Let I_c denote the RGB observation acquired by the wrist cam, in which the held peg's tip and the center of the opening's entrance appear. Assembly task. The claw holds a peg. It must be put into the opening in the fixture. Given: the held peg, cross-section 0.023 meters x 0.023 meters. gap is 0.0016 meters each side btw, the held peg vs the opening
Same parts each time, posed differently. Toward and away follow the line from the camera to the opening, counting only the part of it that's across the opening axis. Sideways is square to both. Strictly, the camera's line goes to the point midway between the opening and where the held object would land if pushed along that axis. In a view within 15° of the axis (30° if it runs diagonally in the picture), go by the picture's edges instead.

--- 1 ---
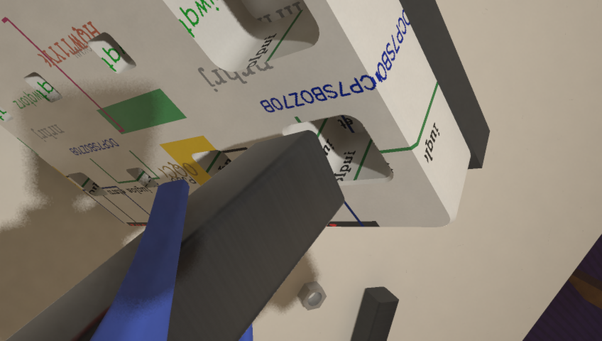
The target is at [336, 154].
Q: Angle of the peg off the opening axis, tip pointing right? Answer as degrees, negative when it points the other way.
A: 12
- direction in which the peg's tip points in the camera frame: [0.48, -0.48, 0.73]

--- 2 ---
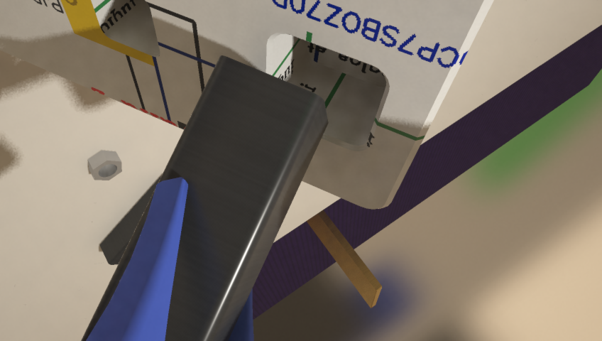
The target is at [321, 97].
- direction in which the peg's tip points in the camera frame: [0.42, -0.90, 0.08]

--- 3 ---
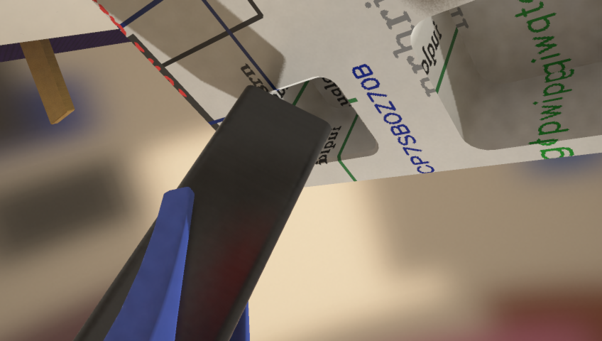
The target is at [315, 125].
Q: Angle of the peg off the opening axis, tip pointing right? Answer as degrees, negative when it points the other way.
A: 0
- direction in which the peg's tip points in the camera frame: [0.38, -0.75, 0.54]

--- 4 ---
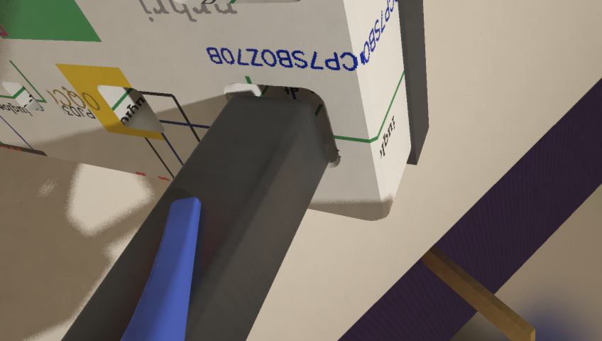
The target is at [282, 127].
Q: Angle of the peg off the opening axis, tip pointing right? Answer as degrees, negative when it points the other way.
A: 0
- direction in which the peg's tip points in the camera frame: [0.38, -0.75, 0.54]

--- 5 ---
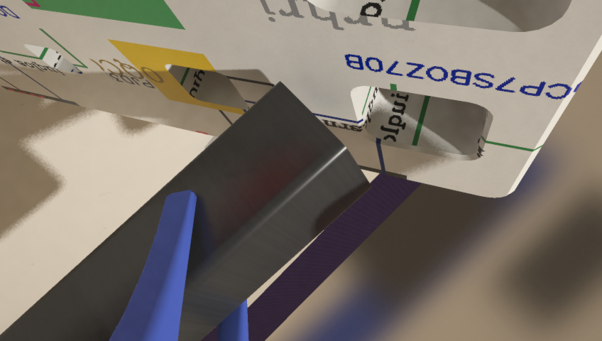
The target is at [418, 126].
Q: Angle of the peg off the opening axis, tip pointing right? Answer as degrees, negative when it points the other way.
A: 31
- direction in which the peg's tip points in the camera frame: [0.74, -0.67, -0.02]

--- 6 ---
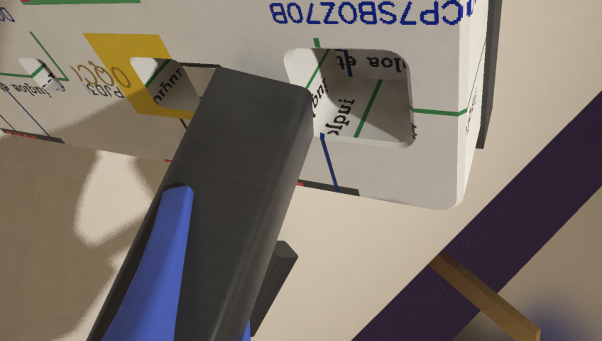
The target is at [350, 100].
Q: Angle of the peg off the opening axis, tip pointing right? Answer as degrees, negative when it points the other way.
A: -8
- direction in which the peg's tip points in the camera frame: [0.31, -0.88, 0.37]

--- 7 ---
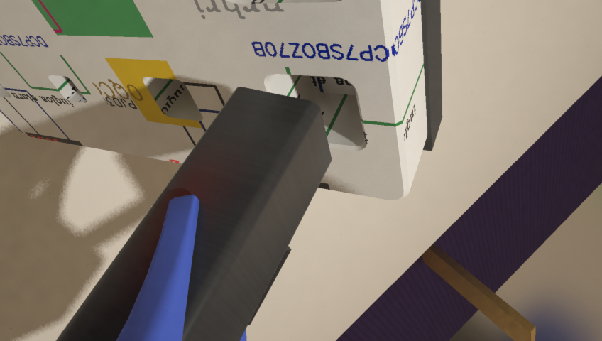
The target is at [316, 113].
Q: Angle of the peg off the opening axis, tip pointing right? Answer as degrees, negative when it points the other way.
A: 1
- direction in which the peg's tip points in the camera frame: [0.42, -0.77, 0.48]

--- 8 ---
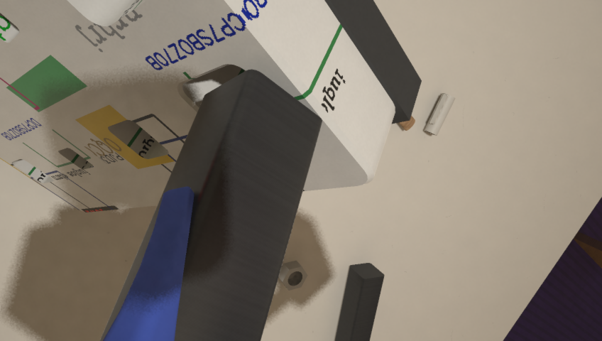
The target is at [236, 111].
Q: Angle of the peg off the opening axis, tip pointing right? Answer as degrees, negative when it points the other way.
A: -8
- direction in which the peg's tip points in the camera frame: [0.25, -0.87, 0.42]
